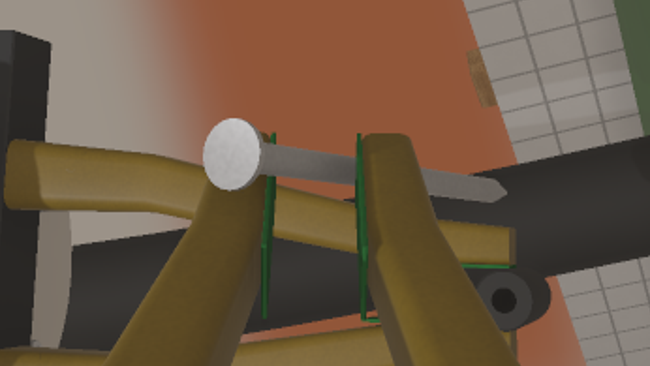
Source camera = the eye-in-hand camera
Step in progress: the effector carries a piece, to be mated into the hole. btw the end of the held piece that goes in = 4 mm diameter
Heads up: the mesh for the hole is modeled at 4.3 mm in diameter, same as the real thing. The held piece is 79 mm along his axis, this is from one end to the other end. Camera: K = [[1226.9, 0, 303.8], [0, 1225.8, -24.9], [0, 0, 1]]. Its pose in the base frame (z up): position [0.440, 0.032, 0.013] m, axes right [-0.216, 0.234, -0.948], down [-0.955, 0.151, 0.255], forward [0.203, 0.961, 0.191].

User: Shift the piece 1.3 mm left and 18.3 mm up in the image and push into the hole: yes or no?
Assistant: No. That move goes the wrong way. Tilt the piece's tail end 17.7° right, pivoting on its tip. Shift the piece 1.3 mm left and 18.3 mm down in the image. Then push it straight in.

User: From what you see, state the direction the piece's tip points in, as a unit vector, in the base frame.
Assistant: [-0.15, 0.93, -0.33]

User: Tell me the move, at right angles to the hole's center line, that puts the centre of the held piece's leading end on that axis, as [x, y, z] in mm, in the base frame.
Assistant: [-17.6, -1.1, 5.1]

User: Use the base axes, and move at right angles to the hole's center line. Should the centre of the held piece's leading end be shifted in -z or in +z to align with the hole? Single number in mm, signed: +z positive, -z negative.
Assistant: 5.1

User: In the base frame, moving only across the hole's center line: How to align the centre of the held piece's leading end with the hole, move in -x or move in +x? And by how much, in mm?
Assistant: -x, 17.6 mm
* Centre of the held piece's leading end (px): (505, 192)
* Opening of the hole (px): (503, 300)
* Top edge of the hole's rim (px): (503, 287)
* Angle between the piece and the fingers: 46.4°
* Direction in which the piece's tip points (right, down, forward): [0.56, 0.20, 0.80]

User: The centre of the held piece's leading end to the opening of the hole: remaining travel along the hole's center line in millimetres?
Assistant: Hard to tell when looking along the axis: probably 0 to 8 mm. A look from the side would help.
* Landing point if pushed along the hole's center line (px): (507, 193)
